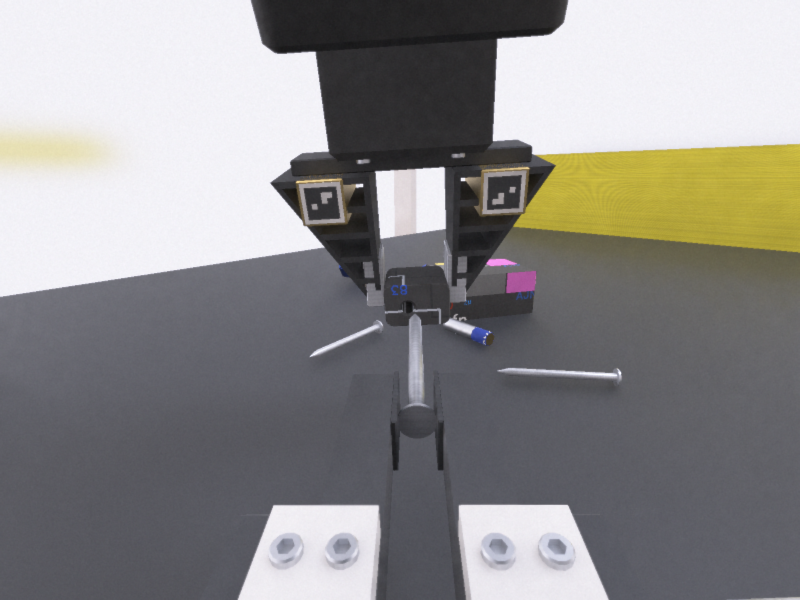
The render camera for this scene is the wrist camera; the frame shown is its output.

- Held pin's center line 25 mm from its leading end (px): [415, 341]
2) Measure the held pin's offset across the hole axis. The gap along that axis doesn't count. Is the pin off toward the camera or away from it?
away
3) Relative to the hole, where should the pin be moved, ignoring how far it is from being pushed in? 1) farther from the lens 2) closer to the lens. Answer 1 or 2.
2
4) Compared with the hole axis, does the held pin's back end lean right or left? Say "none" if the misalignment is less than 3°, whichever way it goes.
none
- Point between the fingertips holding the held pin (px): [416, 392]
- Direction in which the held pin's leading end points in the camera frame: [0.03, -0.37, 0.93]
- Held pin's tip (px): [414, 314]
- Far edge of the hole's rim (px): [408, 314]
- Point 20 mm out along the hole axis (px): [408, 328]
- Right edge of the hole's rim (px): [414, 307]
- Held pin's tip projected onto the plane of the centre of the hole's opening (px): [414, 311]
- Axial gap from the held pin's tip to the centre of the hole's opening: 2.6 mm
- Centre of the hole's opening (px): [407, 308]
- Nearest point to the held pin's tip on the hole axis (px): [407, 310]
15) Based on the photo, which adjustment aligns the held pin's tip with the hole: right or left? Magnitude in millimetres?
2.9 mm left
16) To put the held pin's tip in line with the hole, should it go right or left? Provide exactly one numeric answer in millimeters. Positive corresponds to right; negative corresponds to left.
-2.9
